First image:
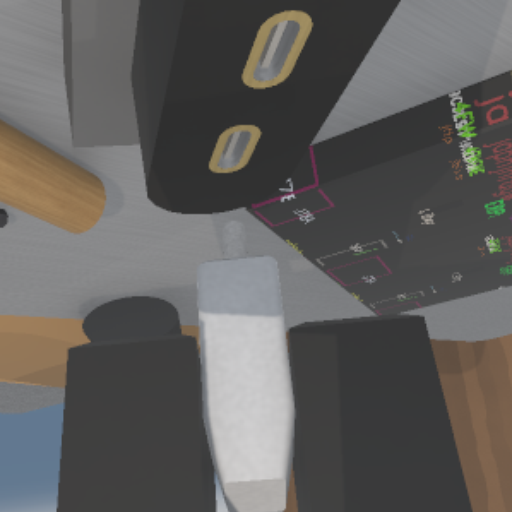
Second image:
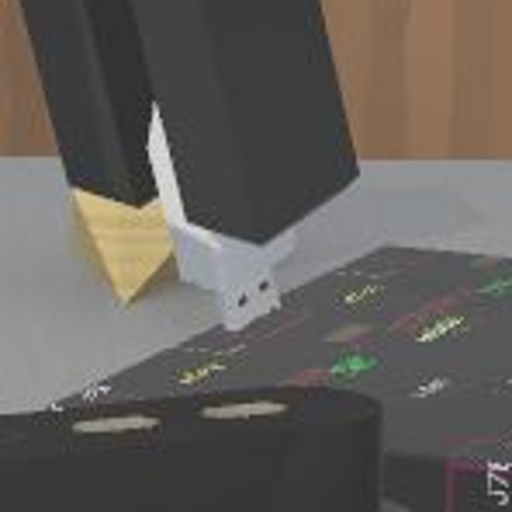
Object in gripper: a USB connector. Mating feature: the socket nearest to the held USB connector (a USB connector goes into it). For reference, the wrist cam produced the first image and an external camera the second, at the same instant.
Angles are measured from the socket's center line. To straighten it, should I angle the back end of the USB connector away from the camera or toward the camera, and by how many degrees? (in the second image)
Away from the camera, 18 degrees
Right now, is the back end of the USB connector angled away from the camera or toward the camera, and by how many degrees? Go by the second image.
Toward the camera, 18 degrees
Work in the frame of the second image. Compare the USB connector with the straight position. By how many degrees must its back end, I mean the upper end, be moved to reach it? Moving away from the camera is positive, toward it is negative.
+18°
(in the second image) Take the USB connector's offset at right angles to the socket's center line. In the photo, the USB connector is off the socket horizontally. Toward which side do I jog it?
The left side
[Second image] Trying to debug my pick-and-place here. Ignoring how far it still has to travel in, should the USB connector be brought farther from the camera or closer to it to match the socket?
Farther
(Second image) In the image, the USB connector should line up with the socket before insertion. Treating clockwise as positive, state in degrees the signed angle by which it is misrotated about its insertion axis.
-14°
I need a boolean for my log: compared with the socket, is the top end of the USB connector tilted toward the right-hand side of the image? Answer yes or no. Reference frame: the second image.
no
